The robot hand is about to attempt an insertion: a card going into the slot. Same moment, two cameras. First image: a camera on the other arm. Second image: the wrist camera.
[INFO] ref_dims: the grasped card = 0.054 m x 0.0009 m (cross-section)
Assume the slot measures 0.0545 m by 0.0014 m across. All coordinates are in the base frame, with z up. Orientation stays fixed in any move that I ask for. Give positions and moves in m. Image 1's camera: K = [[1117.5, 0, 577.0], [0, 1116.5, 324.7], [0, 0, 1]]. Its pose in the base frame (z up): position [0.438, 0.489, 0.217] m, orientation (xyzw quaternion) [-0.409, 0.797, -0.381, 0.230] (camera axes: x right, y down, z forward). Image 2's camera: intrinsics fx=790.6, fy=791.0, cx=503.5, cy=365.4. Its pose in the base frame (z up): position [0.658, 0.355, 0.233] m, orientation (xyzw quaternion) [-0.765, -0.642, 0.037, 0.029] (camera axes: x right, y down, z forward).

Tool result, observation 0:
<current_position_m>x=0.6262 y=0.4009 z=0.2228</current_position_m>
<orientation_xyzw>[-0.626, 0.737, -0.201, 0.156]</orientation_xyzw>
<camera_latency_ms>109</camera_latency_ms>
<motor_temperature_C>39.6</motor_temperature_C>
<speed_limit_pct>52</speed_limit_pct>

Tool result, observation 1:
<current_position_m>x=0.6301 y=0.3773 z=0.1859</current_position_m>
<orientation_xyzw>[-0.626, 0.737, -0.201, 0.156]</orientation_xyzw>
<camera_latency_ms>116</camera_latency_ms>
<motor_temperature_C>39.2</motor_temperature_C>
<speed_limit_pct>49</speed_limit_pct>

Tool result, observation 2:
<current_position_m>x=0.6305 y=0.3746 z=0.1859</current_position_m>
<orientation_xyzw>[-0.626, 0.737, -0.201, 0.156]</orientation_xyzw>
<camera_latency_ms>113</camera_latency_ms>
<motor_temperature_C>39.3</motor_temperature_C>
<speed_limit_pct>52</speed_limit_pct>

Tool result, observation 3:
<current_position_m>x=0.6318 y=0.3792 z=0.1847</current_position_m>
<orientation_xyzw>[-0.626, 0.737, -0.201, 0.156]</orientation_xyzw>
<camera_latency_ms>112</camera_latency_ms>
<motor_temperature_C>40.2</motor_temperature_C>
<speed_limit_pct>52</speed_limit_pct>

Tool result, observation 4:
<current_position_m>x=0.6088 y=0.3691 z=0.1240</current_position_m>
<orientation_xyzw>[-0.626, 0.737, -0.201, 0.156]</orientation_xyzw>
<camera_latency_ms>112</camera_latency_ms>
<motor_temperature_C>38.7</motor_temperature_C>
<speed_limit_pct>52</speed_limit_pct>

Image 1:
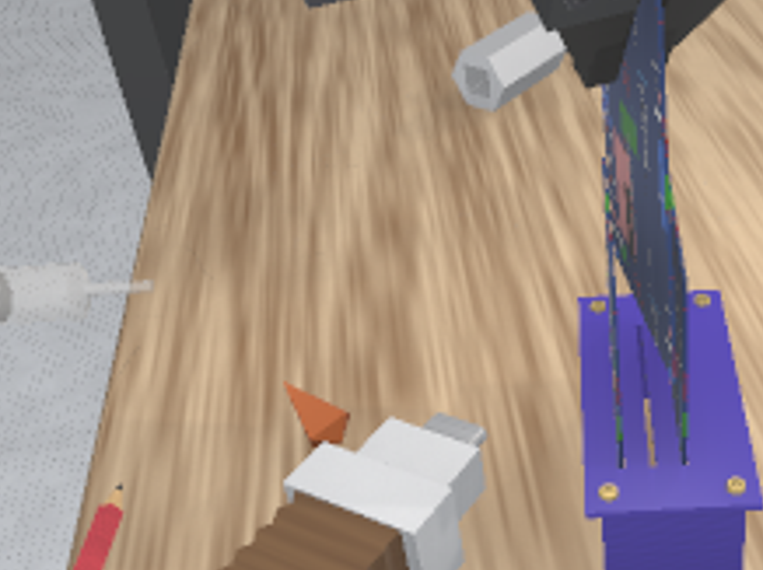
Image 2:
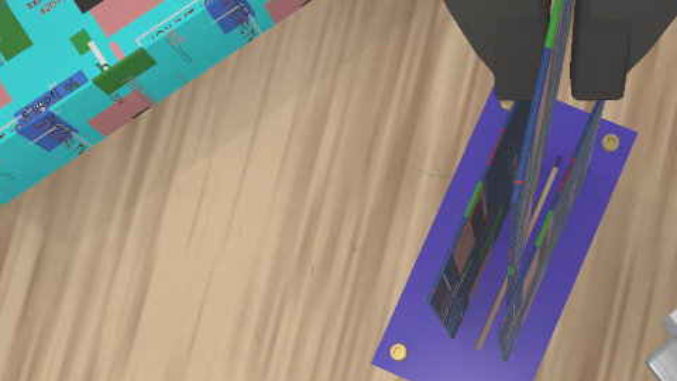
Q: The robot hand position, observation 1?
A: x=0.6301 y=0.3773 z=0.1859
